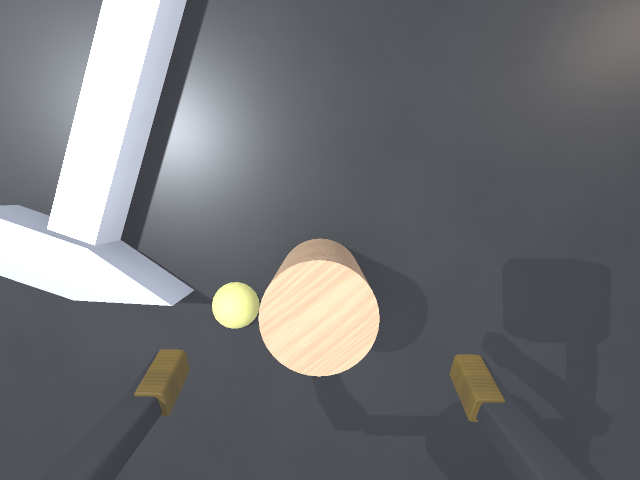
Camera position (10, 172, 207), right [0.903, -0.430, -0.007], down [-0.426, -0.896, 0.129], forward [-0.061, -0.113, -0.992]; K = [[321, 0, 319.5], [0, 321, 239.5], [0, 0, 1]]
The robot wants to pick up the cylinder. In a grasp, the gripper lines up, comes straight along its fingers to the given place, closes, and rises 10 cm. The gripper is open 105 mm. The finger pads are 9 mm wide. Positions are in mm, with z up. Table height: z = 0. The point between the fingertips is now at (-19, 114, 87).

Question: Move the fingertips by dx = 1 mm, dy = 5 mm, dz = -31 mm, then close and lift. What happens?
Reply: It's held firmly, and lifts cleanly.

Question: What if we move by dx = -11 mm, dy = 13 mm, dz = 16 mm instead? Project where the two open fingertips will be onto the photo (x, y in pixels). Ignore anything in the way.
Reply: (122, 364) and (426, 369)

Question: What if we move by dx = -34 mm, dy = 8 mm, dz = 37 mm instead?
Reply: (16, 447) and (381, 454)
